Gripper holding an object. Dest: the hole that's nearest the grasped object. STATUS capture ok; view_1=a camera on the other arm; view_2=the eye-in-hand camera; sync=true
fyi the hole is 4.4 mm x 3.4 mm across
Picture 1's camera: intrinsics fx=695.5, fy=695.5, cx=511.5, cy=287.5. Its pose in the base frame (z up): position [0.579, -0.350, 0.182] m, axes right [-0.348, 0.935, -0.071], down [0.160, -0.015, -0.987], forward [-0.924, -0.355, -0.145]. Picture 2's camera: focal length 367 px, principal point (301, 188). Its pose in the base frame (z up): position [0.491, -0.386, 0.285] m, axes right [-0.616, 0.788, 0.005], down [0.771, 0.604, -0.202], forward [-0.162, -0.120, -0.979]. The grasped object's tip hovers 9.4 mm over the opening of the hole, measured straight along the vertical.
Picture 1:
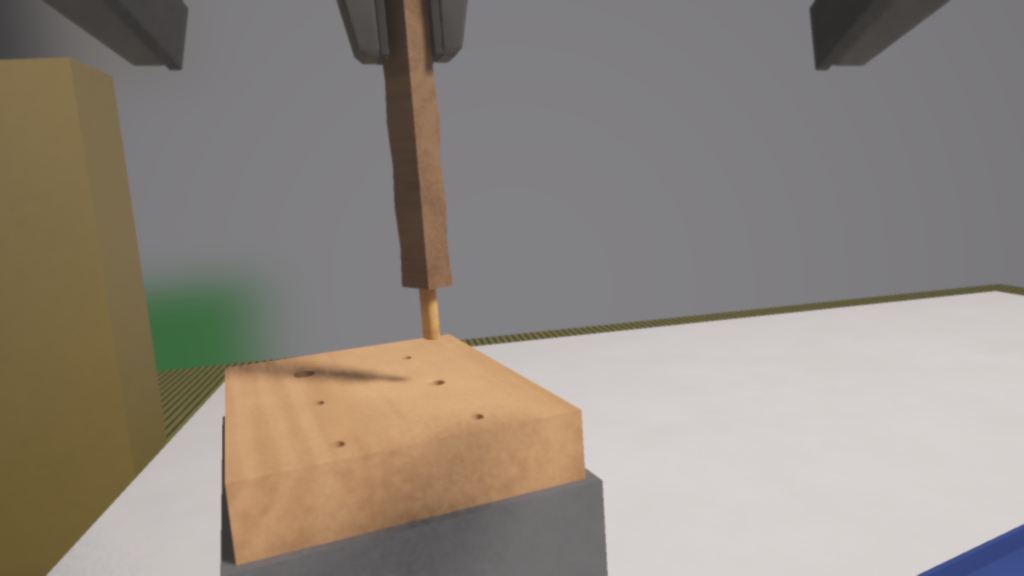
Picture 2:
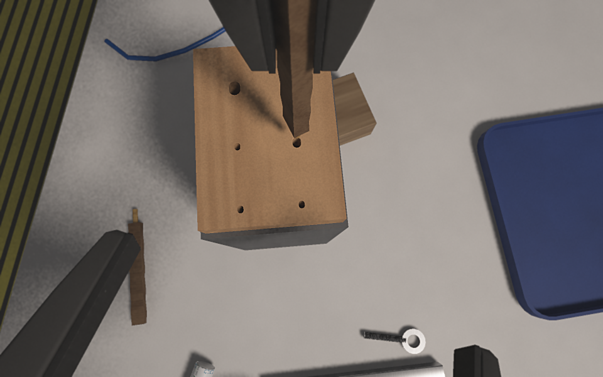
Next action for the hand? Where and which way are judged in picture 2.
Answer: Turn the object 22 degrees clockwise, as seen from its back end. Then push it straight in.
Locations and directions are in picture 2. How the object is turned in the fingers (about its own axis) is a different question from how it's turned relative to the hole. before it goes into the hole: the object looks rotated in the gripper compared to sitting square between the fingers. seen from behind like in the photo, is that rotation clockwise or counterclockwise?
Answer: counterclockwise
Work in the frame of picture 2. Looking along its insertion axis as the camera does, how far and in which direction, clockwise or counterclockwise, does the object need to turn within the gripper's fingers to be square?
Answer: It needs to turn 26° clockwise in the fingers.
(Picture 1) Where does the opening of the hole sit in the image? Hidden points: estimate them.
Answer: (435, 382)
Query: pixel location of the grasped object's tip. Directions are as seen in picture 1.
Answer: (431, 338)
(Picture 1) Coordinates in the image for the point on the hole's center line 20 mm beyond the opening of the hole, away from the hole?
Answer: (427, 288)
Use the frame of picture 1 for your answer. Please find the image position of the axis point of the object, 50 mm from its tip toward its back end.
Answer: (409, 89)
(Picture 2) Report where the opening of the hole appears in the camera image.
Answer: (296, 142)
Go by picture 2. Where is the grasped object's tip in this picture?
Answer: (296, 133)
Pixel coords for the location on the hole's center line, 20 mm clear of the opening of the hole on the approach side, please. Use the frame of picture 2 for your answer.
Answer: (296, 123)
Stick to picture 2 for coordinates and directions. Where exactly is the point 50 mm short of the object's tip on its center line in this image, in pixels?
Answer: (294, 65)
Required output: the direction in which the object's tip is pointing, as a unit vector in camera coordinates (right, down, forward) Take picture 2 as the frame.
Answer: [-0.01, 0.19, 0.98]
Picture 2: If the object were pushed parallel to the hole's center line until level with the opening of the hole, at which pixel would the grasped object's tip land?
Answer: (296, 142)
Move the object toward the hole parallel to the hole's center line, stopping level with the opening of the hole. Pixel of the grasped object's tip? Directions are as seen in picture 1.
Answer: (435, 382)
